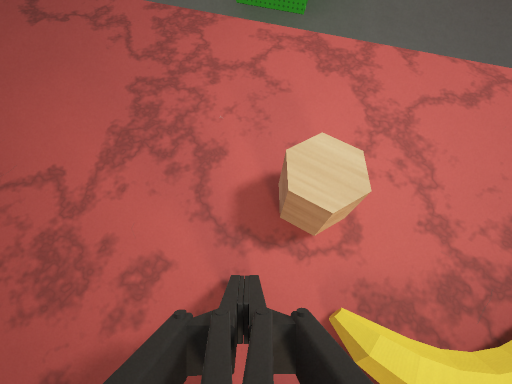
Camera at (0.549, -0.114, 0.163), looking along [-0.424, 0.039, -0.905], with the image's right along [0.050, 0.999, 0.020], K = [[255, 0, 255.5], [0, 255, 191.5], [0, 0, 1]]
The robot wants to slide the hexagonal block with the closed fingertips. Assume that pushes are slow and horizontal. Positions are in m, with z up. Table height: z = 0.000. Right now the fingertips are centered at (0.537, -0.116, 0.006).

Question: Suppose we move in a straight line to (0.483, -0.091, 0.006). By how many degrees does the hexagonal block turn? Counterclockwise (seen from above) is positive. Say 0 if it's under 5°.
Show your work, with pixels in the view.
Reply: The push goes from (244, 290) to (279, 201).
In the view, it goes mostly up.
The center of mass is at (318, 186). Projected to the push's height, it's at (312, 197).
The push's line passes left of the center of mass.
Pushing up, left of the center of mass, turns it clockwise.
Answer: -25
